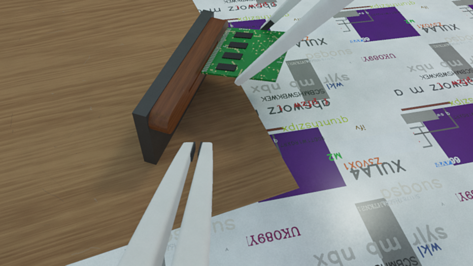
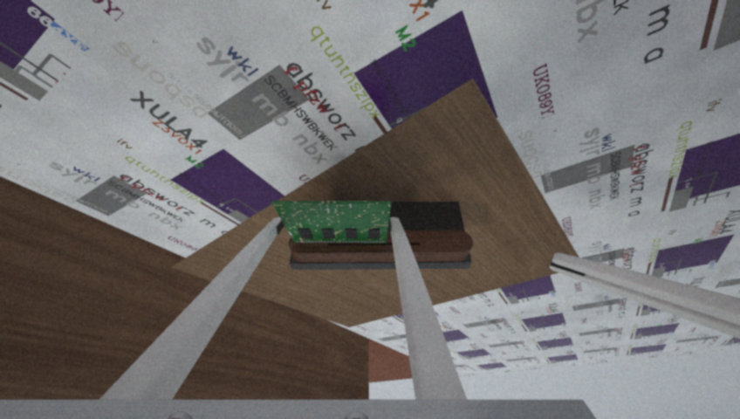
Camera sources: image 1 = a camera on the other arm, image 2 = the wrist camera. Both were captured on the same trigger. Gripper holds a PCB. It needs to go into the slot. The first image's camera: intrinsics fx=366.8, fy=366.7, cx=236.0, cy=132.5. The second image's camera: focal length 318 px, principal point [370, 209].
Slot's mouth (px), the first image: [204, 64]
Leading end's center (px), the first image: [215, 49]
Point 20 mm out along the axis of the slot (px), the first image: [229, 71]
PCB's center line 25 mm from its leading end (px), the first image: [245, 51]
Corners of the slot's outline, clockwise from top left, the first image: [218, 40], [218, 42], [188, 92], [188, 90]
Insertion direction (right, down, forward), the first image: [-0.95, -0.26, 0.16]
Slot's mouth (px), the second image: [373, 243]
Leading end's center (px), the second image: [340, 241]
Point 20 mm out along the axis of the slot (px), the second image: [374, 227]
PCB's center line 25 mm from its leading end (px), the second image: [336, 226]
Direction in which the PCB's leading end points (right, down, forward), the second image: [-0.01, 0.45, 0.89]
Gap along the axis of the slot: 0.5 mm
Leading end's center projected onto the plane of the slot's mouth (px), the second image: [340, 242]
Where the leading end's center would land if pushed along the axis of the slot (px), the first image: [214, 48]
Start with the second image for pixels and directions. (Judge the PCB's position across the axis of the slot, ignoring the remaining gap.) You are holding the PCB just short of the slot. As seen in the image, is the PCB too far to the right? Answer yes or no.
No
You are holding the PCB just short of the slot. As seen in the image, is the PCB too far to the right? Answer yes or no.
No
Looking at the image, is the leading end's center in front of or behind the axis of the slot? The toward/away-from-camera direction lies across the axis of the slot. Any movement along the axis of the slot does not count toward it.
Behind
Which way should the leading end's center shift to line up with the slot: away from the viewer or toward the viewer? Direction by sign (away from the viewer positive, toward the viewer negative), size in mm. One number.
-3.1
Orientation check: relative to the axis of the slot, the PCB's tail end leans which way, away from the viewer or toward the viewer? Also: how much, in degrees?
10 deg toward
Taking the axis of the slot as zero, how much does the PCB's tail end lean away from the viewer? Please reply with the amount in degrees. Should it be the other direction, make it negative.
-10
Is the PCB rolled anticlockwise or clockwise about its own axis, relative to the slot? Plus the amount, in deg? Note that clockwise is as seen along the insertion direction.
0 deg
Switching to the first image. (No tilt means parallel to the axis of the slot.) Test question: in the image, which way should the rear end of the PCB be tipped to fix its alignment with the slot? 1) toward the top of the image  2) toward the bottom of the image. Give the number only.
2
